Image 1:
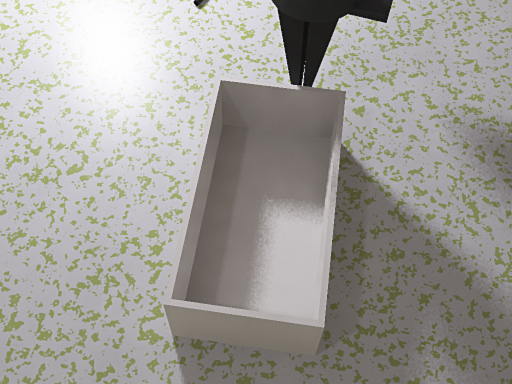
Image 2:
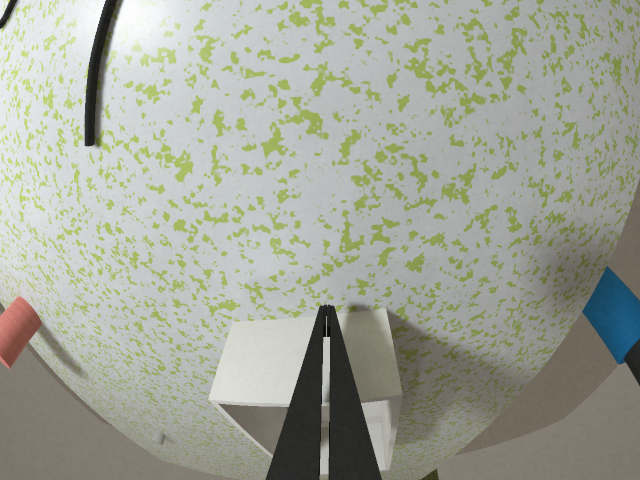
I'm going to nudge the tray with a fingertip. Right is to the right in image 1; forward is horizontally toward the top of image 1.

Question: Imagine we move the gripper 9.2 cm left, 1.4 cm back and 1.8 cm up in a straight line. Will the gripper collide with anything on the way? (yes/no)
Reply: yes
